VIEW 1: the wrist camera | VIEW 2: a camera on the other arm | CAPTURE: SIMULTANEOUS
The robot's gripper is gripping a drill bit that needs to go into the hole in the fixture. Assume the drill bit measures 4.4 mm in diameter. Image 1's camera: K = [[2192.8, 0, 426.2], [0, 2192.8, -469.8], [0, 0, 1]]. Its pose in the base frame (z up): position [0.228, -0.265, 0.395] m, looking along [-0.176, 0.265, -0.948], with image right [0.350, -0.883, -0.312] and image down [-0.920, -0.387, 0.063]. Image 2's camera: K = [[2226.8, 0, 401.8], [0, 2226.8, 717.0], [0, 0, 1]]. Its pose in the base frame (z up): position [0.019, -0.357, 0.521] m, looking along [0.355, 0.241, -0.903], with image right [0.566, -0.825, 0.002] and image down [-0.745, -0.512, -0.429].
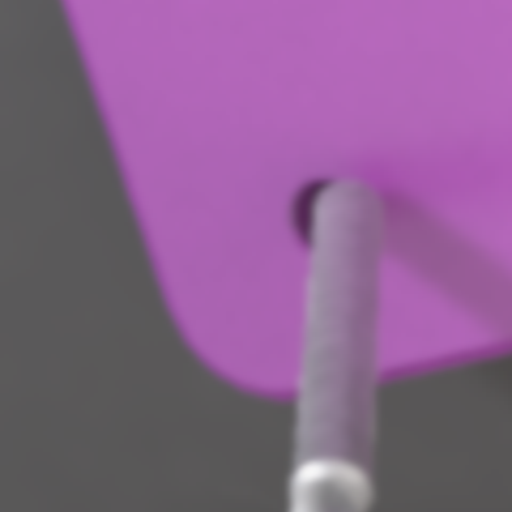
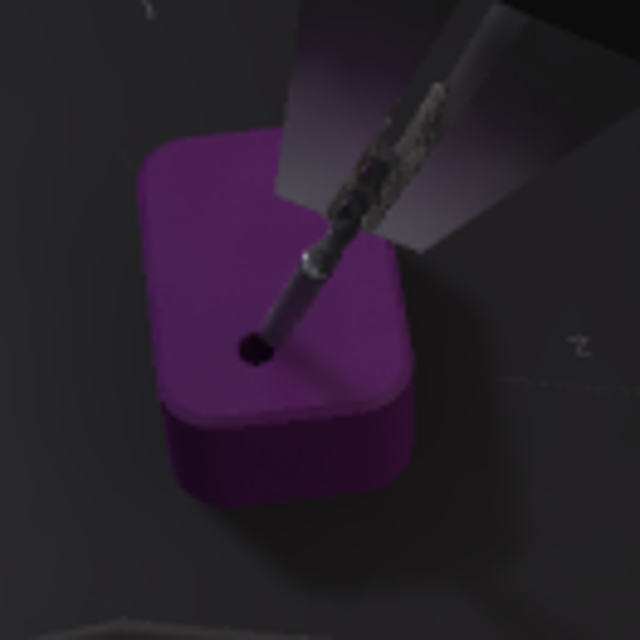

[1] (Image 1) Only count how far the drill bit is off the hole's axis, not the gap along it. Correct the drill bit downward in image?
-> Yes

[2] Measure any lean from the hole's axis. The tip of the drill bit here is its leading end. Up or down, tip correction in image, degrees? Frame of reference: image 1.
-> Down 12°

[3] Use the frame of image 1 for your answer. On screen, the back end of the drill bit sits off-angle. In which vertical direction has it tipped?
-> Down
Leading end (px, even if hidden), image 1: [349, 205]
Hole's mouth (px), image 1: [327, 220]
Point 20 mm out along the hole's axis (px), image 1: [206, 343]
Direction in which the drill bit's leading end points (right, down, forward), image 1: [0.00, -0.27, 0.96]
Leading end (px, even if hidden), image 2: [274, 333]
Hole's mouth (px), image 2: [256, 348]
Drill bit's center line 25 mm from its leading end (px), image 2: [313, 270]
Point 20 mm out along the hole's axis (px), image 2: [247, 261]
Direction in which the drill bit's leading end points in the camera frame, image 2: [-0.26, 0.16, 0.95]
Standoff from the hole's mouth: 1.8 mm
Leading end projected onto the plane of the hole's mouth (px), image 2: [275, 340]
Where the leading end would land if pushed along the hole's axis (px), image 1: [358, 196]

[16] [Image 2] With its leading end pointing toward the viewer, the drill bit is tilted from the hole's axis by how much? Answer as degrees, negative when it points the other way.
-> -17
